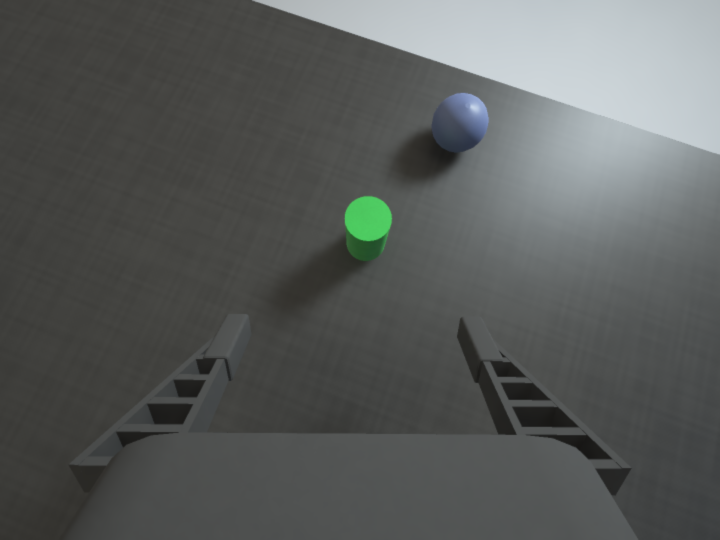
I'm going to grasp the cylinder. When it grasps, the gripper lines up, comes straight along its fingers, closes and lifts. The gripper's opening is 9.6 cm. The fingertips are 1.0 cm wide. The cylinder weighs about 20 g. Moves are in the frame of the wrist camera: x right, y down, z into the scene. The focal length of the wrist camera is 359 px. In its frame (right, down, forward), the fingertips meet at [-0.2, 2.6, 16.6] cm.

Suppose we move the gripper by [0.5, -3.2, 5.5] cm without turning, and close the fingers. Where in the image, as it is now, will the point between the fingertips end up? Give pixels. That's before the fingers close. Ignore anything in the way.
[364, 260]

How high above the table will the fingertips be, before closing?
1.1 cm

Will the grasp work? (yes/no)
no

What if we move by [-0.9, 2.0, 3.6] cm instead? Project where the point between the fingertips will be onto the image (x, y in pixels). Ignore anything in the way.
[339, 352]

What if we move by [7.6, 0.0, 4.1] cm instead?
[486, 314]

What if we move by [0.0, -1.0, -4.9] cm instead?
[352, 319]

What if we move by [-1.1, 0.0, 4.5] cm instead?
[337, 314]

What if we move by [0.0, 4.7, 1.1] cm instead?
[355, 417]

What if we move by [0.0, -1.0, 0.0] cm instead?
[354, 304]

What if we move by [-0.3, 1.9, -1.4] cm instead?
[347, 376]
